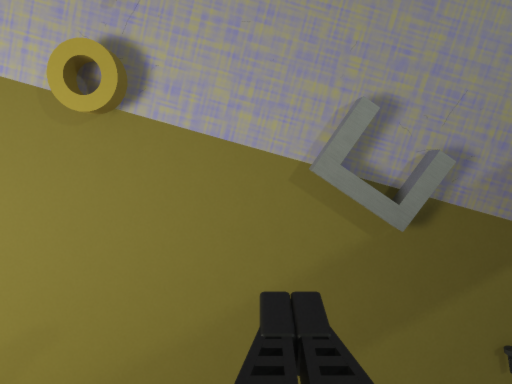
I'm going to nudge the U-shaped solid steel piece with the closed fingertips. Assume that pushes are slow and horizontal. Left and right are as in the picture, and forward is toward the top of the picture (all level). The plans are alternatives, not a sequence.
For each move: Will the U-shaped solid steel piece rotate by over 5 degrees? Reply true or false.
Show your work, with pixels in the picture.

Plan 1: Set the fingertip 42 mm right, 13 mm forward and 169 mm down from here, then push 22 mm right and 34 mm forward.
Center of mass: (373, 173)
Path: (318, 198) to (345, 161)
Looking along the push, its line passes 28 mm left of the center of mass.
Pushing on the left turns it clockwise.
Answer: true

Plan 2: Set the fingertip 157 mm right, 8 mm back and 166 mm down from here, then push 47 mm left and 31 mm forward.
Center of mass: (373, 173)
Path: (449, 223) to (398, 188)
Looking along the push, its line passes 1 mm right of the center of mass.
That leaves almost no lever to turn it.
Answer: false

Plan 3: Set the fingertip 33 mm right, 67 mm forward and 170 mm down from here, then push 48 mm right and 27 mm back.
Center of mass: (373, 173)
Path: (309, 136) to (363, 168)
Looking along the push, its line passes 1 mm right of the center of mass.
That leaves almost no lever to turn it.
Answer: false

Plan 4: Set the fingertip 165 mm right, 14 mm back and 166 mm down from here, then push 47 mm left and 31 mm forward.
Center of mass: (373, 173)
Path: (457, 229) to (406, 194)
Looking along the push, its line passes 1 mm right of the center of mass.
That leaves almost no lever to turn it.
Answer: false

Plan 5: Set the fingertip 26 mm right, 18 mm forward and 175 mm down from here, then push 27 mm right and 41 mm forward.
Center of mass: (373, 173)
Path: (299, 192) to (331, 146)
Looking along the push, its line passes 44 mm left of the center of mass.
Pushing on the left turns it clockwise.
Answer: true
